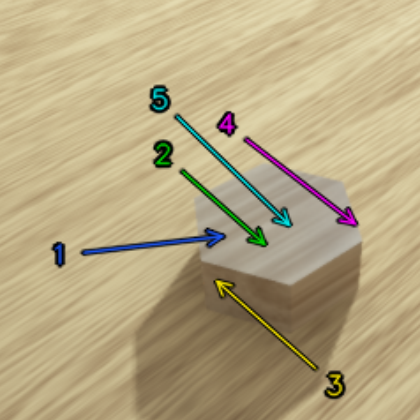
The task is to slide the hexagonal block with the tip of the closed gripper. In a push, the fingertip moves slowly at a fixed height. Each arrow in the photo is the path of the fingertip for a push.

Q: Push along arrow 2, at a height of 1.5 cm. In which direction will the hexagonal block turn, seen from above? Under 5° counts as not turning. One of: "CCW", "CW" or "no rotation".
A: CCW
